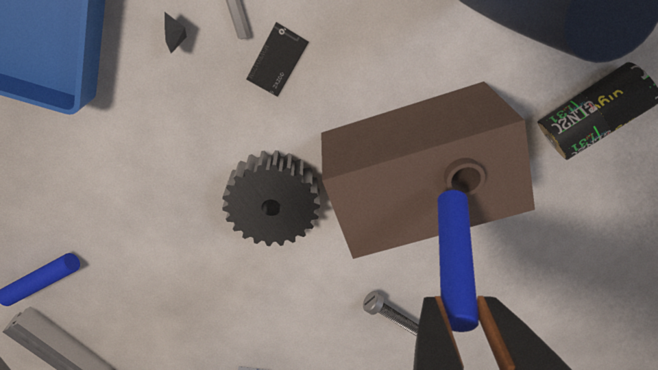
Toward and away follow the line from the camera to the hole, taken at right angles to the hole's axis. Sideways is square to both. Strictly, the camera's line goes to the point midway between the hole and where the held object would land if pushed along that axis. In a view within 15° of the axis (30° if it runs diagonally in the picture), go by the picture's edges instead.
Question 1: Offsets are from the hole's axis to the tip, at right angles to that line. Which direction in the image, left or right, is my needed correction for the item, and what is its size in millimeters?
Right, 8.9 mm

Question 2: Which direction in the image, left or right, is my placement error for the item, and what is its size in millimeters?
Left, 8.9 mm

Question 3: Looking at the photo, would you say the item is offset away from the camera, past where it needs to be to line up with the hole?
Yes

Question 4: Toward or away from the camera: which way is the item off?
Away from the camera

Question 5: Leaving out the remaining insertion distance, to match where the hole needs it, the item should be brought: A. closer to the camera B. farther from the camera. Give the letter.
A

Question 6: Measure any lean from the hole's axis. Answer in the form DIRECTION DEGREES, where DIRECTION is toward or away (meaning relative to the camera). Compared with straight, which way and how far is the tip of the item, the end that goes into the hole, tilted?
toward 10.0

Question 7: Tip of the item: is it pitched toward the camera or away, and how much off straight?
Toward, 10.0°

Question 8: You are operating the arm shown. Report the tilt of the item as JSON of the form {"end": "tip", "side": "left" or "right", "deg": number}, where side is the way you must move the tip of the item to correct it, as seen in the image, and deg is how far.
{"end": "tip", "side": "left", "deg": 16.7}
